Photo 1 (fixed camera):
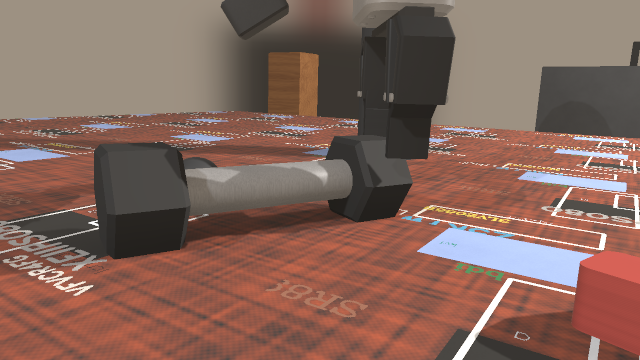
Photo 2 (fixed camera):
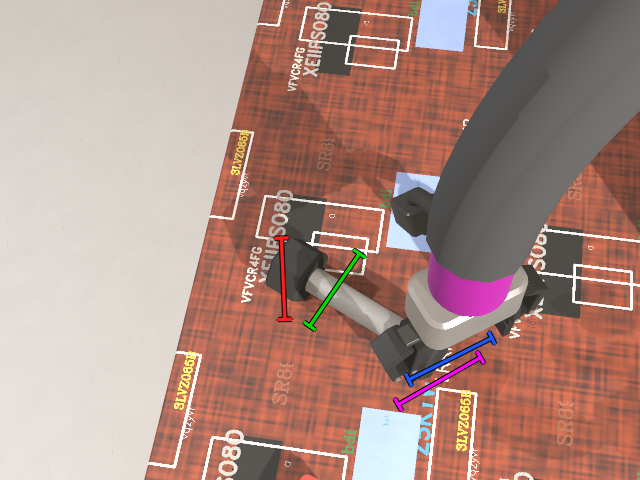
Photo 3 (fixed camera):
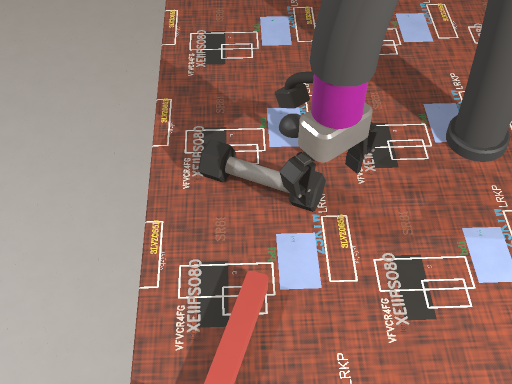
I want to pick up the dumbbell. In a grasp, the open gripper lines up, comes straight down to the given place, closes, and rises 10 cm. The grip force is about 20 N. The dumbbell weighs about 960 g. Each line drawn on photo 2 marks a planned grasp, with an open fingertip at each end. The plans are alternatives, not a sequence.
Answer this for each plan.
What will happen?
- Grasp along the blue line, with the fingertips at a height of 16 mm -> A finger hits the dumbbell on the way in.
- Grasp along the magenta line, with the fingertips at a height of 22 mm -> It slips out as the fingers close.
